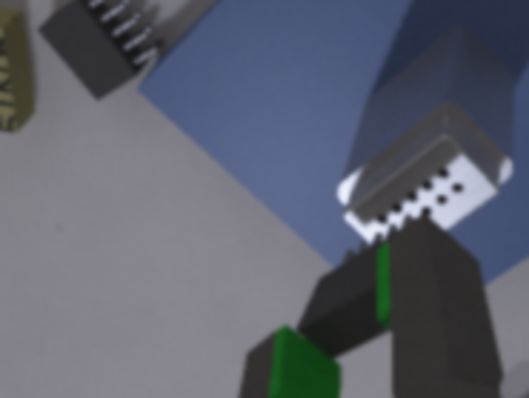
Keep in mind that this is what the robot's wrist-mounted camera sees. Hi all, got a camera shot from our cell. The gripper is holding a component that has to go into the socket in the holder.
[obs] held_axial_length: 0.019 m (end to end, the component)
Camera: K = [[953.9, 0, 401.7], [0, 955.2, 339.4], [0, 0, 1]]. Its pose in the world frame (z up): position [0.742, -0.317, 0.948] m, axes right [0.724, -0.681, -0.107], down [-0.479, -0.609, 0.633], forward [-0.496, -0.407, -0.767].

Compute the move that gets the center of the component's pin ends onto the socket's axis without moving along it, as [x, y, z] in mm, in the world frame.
[4.4, -1.8, 0.0]
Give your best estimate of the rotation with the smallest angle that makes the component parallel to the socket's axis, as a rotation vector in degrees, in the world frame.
[0, 12, 0]
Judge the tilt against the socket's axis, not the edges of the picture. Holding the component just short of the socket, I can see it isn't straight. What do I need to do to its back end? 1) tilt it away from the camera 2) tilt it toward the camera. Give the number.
2
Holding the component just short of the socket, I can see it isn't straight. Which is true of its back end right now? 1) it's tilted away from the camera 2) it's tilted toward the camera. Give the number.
1
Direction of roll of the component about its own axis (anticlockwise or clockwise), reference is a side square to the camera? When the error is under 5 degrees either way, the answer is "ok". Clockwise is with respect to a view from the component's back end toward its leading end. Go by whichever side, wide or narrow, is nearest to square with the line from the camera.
clockwise
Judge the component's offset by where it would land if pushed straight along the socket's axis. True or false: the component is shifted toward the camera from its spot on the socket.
False
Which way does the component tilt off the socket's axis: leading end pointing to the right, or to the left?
right
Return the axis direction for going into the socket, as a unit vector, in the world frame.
[0.00, 0.00, -1.00]
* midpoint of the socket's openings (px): (419, 204)
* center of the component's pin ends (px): (386, 242)
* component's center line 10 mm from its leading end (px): (369, 284)
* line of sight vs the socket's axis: 32 degrees
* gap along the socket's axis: 9.3 mm
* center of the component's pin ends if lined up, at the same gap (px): (413, 234)
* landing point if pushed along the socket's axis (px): (393, 211)
